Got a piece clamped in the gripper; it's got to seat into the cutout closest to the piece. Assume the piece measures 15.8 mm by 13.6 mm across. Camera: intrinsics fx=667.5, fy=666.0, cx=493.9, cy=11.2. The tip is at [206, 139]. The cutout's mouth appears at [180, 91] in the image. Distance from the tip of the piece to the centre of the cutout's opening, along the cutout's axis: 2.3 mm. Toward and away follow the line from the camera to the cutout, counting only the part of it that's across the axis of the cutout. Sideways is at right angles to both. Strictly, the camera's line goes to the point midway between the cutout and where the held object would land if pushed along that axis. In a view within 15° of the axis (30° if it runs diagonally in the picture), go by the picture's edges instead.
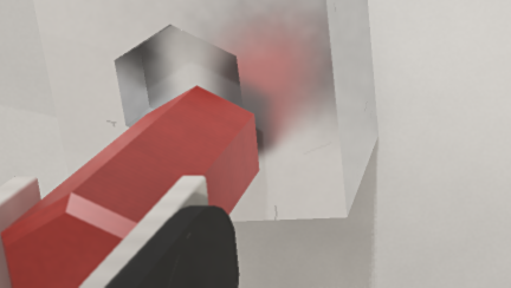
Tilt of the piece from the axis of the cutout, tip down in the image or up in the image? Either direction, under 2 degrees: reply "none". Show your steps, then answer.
Tip at [206, 139]
20 mm back along its center line: [127, 225]
If it were straight, that would be at [126, 222]
The difference has a component of 2.5 px down in the image
At about 10.04 px/mm, that's 2.5 / 10.04 = 0.2 mm
Its tail end leans asin(0.2 / 20) = 1° that way, so its tip points up in the image
Answer: none

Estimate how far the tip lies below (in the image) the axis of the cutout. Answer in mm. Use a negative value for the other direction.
6.8

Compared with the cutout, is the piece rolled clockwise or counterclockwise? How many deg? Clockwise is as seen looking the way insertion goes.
2 degrees clockwise

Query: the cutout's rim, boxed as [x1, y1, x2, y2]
[115, 28, 244, 151]

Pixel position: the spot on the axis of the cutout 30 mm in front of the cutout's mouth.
[27, 212]

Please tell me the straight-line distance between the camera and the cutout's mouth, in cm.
9.7 cm

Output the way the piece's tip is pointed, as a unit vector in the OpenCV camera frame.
[-0.02, -0.25, 0.97]

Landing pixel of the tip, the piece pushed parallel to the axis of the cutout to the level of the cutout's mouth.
[214, 131]
